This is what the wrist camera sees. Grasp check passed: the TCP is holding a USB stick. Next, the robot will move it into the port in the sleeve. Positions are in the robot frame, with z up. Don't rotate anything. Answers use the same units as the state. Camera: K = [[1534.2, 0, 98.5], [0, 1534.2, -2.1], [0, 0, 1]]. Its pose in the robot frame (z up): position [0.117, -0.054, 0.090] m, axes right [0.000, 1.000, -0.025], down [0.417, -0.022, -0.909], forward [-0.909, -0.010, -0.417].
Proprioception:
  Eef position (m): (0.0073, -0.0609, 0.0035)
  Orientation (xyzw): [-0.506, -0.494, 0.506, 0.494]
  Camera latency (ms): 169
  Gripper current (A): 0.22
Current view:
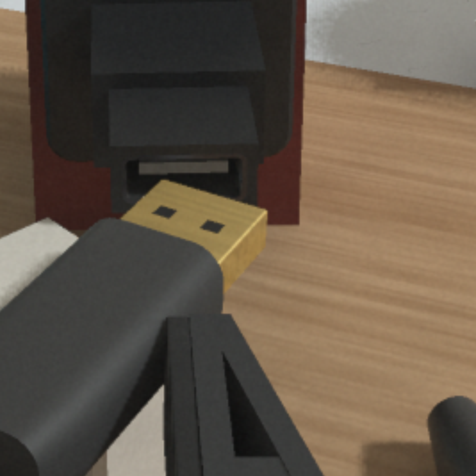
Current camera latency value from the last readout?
169 ms
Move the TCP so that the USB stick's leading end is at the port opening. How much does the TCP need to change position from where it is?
(-0.0095, -0.0025, -0.0017)
